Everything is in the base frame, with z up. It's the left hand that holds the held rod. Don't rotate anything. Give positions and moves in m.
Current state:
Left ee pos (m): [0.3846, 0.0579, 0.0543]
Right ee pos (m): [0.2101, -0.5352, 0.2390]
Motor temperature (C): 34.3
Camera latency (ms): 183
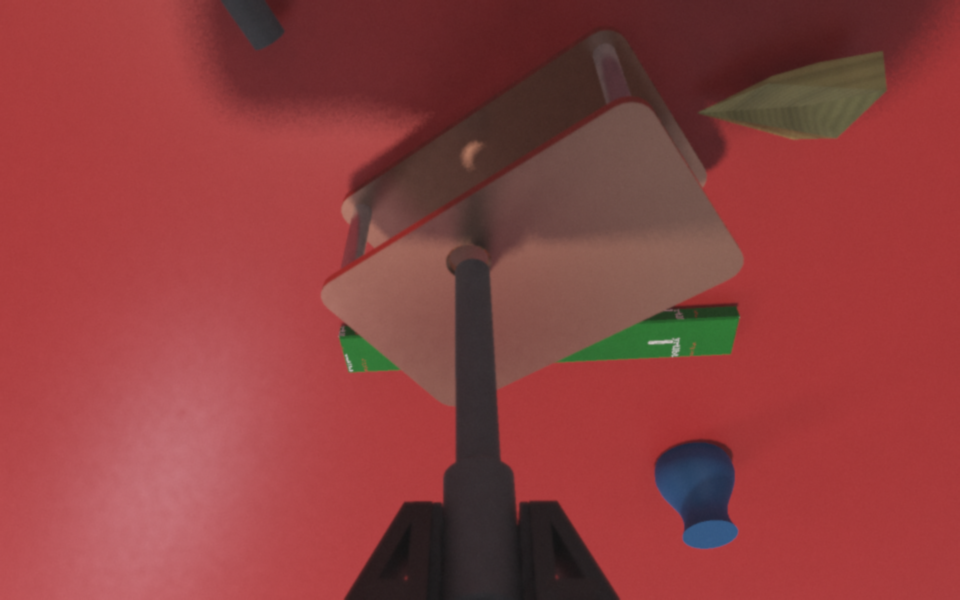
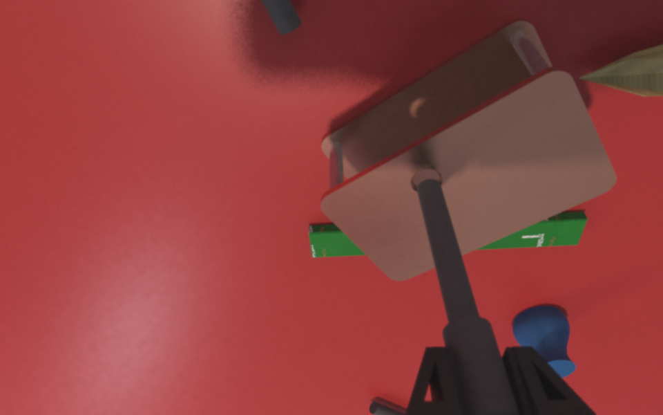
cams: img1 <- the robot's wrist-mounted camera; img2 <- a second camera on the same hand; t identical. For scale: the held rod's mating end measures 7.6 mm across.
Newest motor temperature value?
34.3 C
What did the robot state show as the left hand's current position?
[0.3846, 0.0579, 0.0543]
